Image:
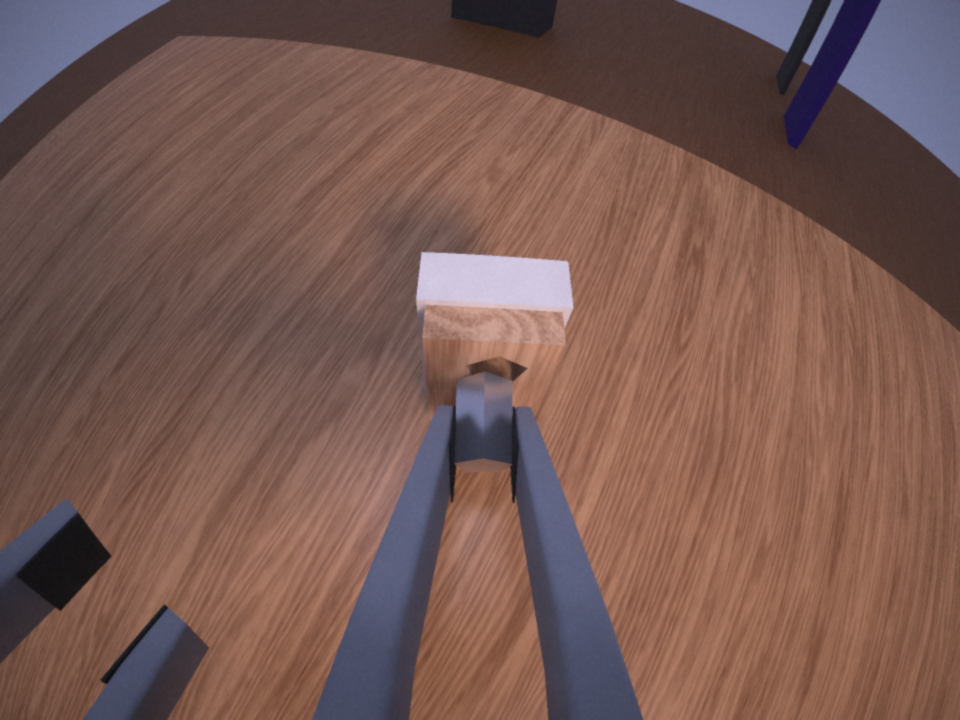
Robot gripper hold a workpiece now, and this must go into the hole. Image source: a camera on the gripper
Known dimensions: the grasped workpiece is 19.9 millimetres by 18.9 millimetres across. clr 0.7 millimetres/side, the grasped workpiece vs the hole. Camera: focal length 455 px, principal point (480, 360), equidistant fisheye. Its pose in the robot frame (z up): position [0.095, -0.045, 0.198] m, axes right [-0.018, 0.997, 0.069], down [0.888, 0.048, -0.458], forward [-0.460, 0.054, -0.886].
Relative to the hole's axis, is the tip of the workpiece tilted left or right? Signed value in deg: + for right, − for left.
0

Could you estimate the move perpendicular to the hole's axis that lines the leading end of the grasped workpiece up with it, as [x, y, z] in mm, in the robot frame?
[0.0, 3.4, 8.5]

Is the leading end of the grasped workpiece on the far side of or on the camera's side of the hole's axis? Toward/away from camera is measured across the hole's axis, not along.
Far side

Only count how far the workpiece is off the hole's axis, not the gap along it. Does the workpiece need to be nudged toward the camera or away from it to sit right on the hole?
Toward it

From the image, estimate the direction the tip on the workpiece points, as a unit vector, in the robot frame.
[-1.00, 0.00, 0.00]

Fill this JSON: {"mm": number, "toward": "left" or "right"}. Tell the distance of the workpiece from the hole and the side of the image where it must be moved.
{"mm": 4.1, "toward": "right"}

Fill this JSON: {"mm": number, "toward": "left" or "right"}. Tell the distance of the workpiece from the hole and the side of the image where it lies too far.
{"mm": 4.1, "toward": "left"}

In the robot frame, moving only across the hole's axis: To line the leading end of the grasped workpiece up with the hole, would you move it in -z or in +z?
+z

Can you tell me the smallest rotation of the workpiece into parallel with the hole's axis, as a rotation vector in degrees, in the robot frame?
[0, 0, 0]
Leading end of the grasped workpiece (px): (484, 384)
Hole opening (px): (496, 371)
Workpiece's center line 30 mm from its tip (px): (483, 464)
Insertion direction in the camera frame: [0.02, -0.89, 0.46]
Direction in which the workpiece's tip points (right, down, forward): [0.02, -0.89, 0.46]
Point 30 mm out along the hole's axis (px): (495, 454)
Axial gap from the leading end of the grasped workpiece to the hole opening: 1.2 mm
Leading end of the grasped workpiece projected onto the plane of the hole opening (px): (484, 380)
